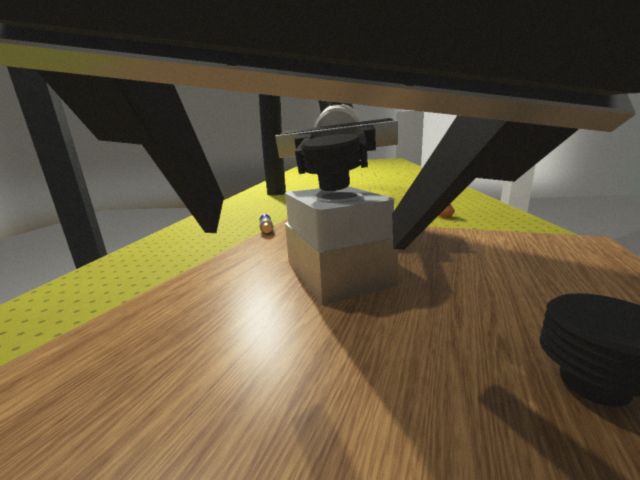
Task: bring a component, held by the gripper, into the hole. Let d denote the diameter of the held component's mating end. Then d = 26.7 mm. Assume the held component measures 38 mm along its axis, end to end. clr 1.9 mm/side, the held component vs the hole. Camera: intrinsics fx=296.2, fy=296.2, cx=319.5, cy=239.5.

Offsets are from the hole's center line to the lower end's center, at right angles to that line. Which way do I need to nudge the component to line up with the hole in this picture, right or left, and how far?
Right, 3.7 mm
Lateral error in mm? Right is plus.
-3.7 mm
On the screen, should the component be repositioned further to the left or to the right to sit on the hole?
It should be repositioned further to the right.
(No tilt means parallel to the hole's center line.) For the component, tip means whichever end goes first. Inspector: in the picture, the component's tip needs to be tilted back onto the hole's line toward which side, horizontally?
Left
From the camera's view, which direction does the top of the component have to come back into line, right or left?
Right
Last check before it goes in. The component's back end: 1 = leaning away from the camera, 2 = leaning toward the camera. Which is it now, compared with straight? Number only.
2
